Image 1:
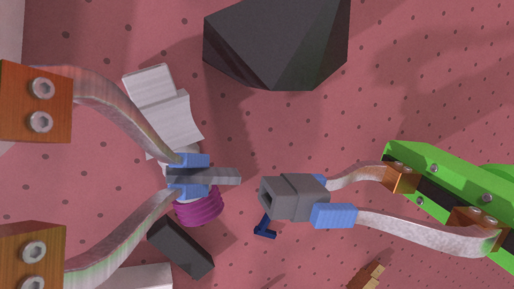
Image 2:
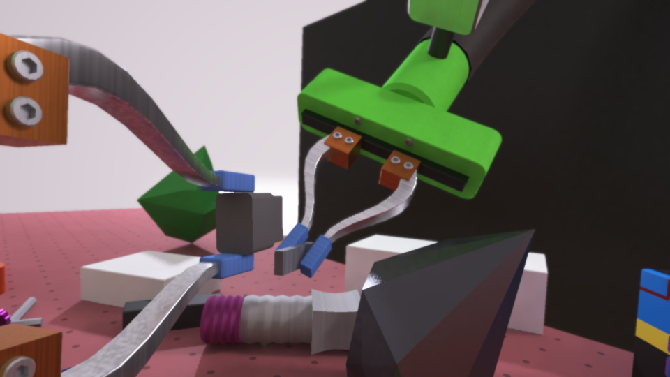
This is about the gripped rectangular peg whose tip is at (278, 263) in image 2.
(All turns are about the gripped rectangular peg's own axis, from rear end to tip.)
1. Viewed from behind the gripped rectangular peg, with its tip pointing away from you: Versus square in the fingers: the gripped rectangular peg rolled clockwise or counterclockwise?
Clockwise

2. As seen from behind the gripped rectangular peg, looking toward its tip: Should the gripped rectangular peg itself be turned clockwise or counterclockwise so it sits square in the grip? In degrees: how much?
Counterclockwise, 23°
